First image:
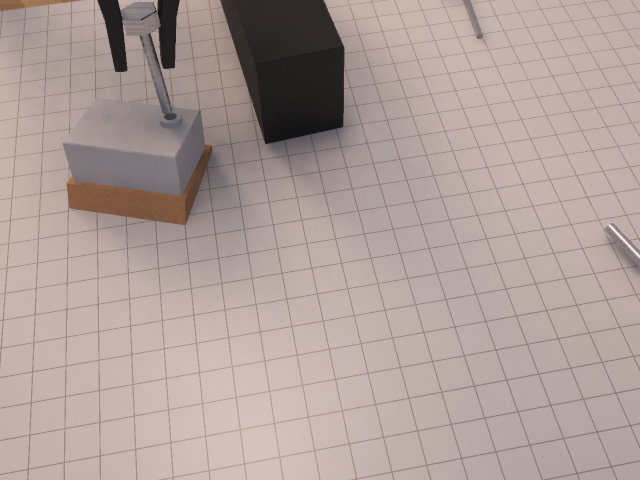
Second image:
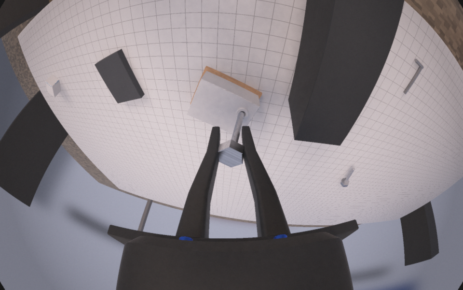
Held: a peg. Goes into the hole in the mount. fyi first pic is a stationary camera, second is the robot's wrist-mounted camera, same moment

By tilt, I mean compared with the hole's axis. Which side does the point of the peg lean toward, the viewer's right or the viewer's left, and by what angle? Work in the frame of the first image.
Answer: The viewer's right, 6°
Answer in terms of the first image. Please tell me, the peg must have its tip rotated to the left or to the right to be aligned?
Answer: To the left.
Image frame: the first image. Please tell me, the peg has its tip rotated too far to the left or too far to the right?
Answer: Too far to the right.
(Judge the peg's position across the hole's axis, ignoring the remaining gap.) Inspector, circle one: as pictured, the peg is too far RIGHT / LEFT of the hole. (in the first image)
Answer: Left
